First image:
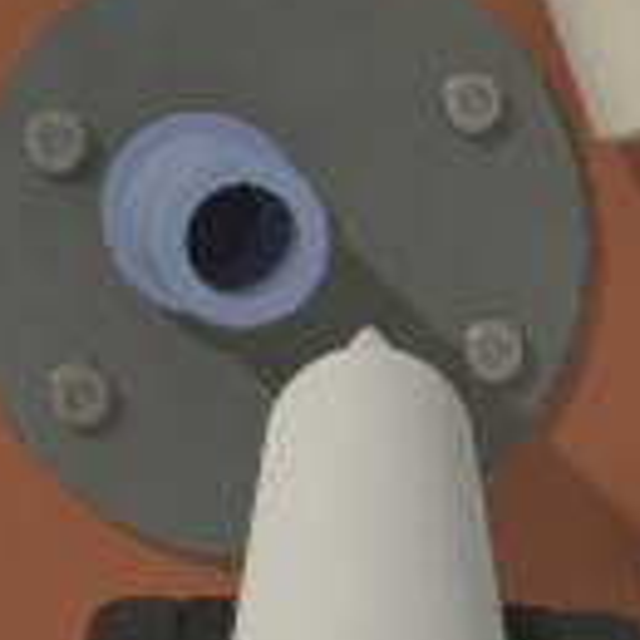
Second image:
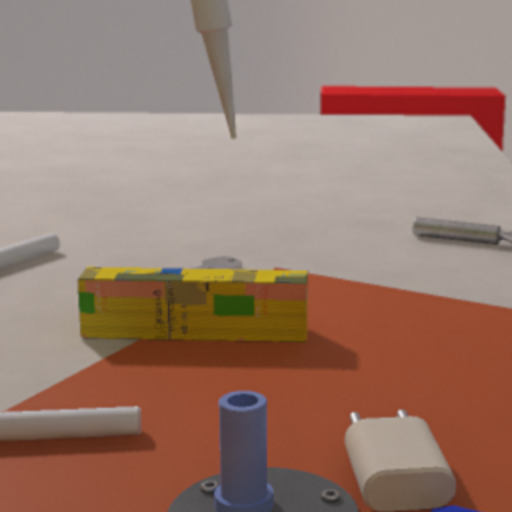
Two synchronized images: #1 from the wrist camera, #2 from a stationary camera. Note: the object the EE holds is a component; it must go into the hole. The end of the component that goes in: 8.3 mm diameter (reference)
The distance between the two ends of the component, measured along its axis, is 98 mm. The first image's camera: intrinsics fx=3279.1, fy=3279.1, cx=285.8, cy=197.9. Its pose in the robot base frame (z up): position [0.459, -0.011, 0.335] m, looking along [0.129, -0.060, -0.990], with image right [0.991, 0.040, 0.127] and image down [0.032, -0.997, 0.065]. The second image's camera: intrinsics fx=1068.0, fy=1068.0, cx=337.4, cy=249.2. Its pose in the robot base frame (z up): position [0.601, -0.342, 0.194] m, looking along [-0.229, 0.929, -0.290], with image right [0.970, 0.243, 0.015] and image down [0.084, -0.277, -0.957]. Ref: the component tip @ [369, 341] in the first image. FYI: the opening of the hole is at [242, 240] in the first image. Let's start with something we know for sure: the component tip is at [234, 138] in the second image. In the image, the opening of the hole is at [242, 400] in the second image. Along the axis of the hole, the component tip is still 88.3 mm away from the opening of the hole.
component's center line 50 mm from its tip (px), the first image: [369, 514]
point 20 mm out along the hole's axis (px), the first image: [269, 259]
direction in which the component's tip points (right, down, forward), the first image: [0.03, -0.12, 0.99]
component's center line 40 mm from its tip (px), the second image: [210, 8]
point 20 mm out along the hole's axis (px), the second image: [242, 344]
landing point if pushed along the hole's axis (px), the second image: [237, 399]
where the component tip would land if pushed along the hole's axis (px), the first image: [220, 235]

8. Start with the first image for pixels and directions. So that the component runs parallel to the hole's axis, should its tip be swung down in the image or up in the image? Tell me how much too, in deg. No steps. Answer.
down, 3°

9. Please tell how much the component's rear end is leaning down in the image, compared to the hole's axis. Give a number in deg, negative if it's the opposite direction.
3

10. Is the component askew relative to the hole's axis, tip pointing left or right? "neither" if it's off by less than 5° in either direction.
right

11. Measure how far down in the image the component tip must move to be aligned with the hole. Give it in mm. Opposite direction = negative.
0.5

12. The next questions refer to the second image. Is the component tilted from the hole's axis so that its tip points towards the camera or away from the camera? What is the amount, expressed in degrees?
away, 1°
